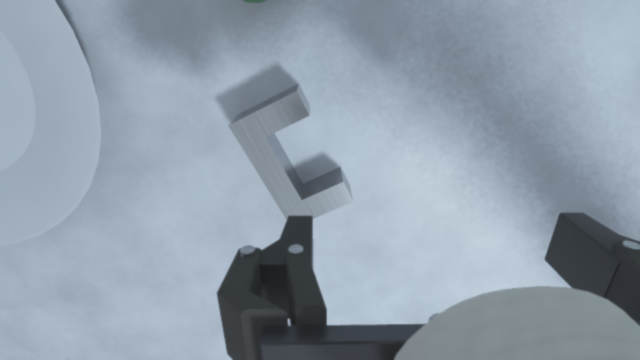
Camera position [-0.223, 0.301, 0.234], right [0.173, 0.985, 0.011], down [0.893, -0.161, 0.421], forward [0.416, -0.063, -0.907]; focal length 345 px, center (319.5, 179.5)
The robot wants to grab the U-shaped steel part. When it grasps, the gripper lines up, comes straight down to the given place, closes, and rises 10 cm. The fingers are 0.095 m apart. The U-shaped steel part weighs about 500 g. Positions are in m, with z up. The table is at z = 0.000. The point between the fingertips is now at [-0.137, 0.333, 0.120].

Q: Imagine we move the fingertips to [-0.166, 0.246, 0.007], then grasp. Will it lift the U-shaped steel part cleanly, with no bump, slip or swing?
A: Yes.
